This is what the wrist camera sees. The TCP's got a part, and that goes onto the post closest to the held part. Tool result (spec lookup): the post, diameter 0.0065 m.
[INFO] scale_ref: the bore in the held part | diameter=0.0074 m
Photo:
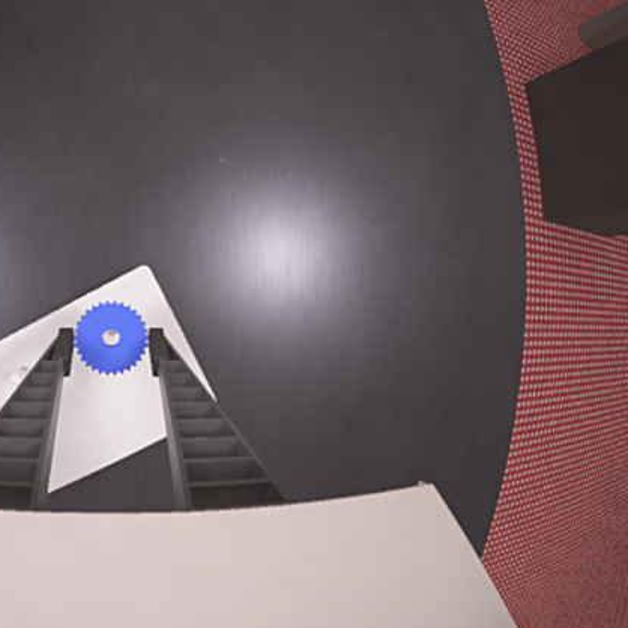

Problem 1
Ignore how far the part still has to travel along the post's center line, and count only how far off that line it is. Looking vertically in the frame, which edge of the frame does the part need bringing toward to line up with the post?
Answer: The top edge
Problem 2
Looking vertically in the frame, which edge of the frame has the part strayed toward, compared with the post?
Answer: The bottom edge
